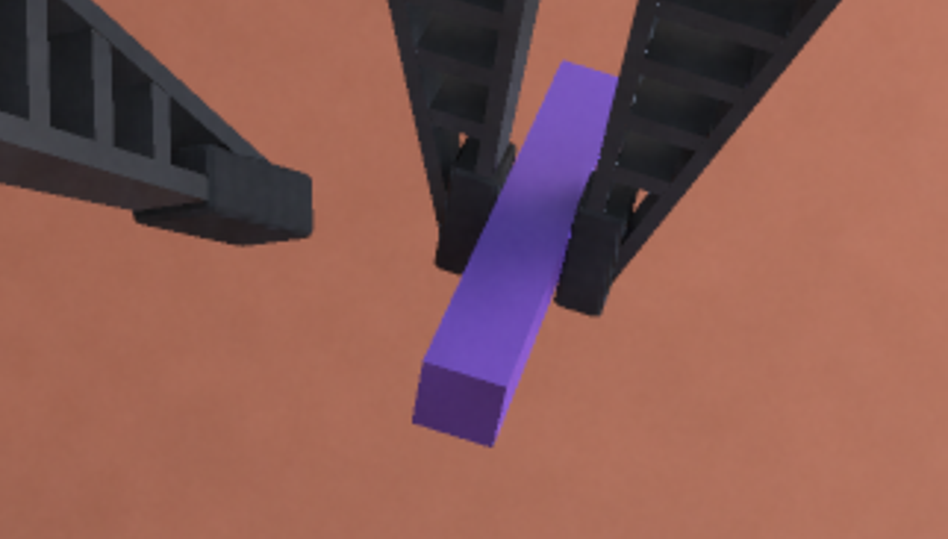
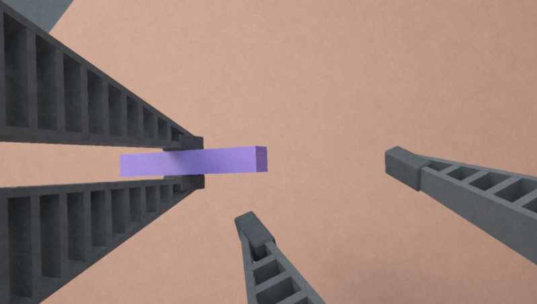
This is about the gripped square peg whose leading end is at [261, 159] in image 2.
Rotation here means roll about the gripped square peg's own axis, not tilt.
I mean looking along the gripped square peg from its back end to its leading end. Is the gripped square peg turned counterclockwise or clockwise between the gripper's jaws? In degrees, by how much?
0.0°
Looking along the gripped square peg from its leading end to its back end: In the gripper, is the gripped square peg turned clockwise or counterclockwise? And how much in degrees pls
0.0°
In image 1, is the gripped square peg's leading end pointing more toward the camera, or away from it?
toward
